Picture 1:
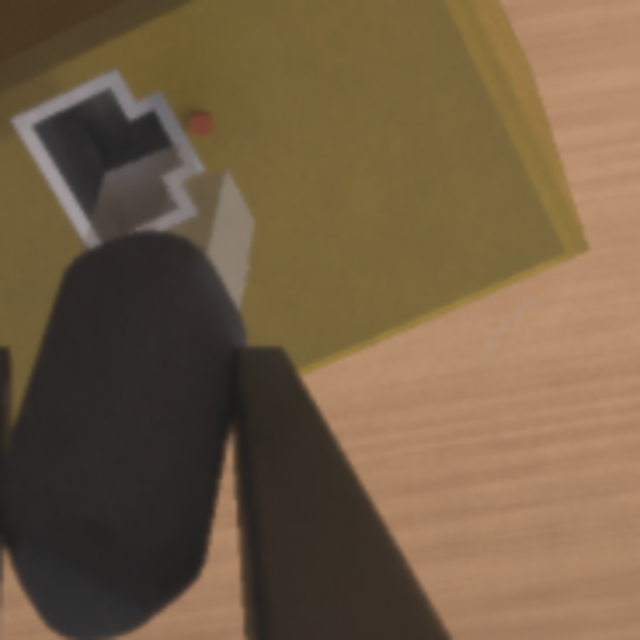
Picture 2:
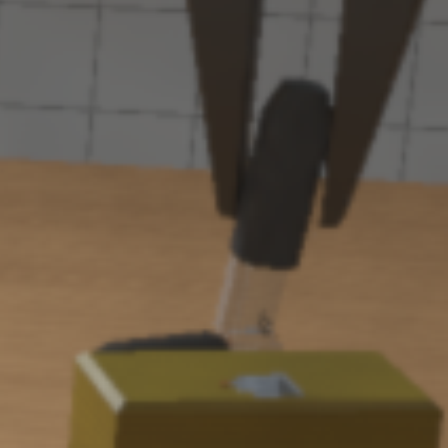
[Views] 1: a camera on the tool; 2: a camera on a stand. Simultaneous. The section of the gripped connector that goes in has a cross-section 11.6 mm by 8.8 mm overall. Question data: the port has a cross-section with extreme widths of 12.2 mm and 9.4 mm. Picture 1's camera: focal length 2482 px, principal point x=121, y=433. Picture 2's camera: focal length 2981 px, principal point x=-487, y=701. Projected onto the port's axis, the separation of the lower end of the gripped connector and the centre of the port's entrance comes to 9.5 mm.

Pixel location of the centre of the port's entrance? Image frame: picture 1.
x=105, y=166
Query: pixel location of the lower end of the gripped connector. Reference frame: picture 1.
x=177, y=219
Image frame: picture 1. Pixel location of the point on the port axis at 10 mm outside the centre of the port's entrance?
x=105, y=226
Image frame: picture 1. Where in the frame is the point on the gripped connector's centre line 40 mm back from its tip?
x=104, y=507
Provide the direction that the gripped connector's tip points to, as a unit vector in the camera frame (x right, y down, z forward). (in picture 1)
[0.14, -0.53, 0.84]
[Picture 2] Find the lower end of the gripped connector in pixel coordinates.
x=244, y=334
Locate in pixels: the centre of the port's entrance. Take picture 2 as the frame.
x=270, y=385
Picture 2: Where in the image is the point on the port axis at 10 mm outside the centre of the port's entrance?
x=275, y=334
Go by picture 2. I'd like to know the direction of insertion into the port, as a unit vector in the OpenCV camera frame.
[0.00, 0.93, 0.38]
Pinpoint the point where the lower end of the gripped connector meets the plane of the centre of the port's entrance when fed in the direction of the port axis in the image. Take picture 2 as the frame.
x=240, y=382
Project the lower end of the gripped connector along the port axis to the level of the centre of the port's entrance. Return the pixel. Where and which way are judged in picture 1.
x=175, y=162
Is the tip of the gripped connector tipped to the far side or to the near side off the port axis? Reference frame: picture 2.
Far side
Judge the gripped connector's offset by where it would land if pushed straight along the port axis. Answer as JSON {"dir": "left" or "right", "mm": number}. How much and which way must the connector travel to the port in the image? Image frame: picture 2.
{"dir": "right", "mm": 6}
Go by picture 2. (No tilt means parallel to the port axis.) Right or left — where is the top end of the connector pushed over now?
It is pushed over to the right.
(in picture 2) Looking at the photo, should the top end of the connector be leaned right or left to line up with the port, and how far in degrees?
Left, 7°
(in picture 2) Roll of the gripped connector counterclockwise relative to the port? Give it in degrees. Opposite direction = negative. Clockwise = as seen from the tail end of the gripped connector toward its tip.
0
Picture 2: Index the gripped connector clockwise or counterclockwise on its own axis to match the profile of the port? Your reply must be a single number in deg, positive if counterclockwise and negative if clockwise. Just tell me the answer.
0
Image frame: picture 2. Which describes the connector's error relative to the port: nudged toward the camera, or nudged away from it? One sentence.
It's nudged away from the camera.
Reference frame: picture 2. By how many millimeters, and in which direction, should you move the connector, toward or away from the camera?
1 mm toward the camera
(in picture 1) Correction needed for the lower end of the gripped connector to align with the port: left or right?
Left
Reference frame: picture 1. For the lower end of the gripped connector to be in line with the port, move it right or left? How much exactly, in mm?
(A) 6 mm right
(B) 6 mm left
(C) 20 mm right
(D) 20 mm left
B
